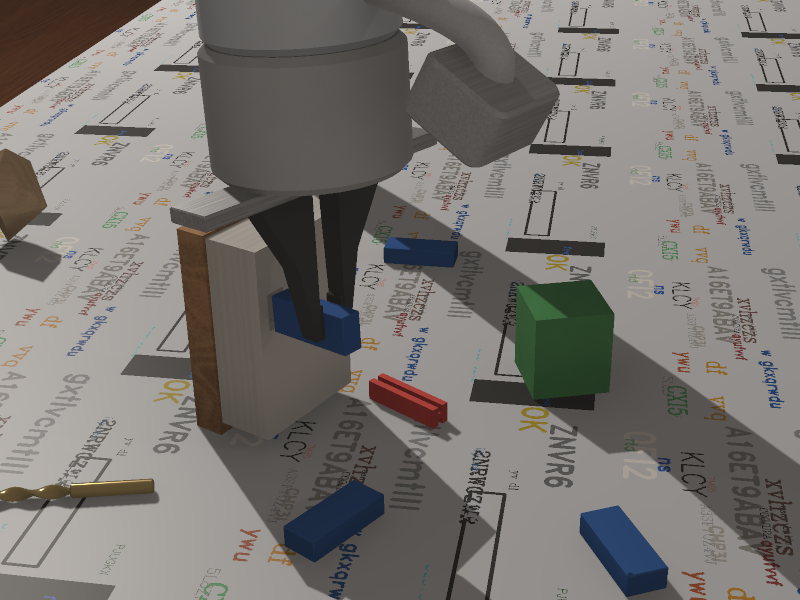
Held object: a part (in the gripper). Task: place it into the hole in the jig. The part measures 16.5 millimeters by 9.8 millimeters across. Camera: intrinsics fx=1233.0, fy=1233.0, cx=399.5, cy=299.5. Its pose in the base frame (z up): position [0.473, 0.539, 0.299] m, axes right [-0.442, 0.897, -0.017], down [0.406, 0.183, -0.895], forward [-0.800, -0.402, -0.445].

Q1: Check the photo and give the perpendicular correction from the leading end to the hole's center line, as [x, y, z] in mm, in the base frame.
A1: [-2.5, 0.4, -2.0]
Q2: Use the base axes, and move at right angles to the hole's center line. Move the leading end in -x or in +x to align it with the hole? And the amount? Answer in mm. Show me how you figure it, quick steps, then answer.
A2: Move down in the image ≈ 0.3 mm, along [0.55, -0.08, -0.83]
Move away from the camera ≈ 3.2 mm, along [-0.82, 0.12, -0.56]
x: 0.3 × 0.55 + 3.2 × -0.82 = -2.5 mm
Answer: -x, 2.5 mm
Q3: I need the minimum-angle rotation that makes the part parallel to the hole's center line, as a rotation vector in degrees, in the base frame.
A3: [-4, 1, 7]
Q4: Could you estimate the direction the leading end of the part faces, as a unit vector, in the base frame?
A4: [-0.26, -0.96, -0.06]
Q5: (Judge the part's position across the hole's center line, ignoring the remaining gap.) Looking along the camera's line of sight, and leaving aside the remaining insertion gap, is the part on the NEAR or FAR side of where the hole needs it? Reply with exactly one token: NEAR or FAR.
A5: NEAR
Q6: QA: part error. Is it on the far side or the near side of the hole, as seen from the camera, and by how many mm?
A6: Near side, 3.2 mm
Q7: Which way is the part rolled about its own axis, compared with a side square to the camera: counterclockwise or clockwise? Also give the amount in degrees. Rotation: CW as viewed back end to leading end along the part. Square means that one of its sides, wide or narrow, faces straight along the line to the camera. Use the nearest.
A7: counterclockwise, 33 degrees
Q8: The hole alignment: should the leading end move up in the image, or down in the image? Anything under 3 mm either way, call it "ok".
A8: ok
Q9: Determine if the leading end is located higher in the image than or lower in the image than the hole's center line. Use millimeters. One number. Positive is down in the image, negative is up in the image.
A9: -0.3
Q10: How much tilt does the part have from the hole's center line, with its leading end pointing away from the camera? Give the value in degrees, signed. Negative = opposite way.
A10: 8
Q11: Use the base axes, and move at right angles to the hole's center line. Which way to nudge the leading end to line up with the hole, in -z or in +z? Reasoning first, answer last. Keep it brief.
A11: Move down in the image ≈ 0.3 mm, along [0.55, -0.08, -0.83]
Move away from the camera ≈ 3.2 mm, along [-0.82, 0.12, -0.56]
z: 0.3 × -0.83 + 3.2 × -0.56 = -2.0 mm
Answer: -z
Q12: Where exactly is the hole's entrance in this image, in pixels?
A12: [276, 308]
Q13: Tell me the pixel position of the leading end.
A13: [281, 309]
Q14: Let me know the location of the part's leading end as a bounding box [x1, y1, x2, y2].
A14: [271, 289, 290, 330]
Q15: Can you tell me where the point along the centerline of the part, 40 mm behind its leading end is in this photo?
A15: [350, 333]
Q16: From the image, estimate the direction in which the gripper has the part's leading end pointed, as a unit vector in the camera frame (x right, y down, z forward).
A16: [-0.75, -0.23, 0.62]
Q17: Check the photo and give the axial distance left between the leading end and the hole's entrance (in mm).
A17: 5.0 mm
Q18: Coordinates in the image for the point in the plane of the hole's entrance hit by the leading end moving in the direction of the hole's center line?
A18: [272, 307]
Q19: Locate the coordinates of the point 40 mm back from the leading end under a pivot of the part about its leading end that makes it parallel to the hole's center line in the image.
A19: [358, 334]
